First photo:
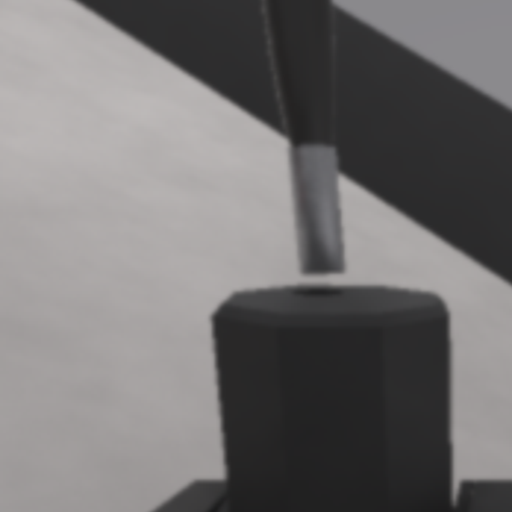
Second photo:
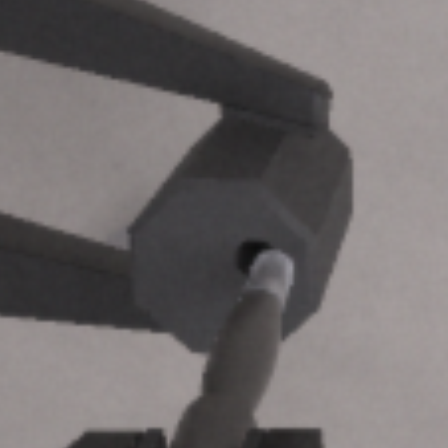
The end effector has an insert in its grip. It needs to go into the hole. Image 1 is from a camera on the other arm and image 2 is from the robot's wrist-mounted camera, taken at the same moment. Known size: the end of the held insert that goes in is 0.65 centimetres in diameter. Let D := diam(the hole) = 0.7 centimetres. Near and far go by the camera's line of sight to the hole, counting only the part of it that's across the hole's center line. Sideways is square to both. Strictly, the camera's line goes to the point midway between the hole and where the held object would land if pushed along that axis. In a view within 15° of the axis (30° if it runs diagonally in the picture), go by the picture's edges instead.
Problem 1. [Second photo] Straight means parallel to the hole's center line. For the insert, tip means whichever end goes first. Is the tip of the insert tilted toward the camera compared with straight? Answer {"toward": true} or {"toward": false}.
{"toward": false}

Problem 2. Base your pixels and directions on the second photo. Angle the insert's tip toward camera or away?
toward

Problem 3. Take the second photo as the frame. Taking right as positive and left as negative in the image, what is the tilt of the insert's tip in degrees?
-2°

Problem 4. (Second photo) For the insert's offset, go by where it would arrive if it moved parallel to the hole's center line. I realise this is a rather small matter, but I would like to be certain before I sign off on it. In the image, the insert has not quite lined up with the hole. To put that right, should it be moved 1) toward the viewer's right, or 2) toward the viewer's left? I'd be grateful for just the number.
2
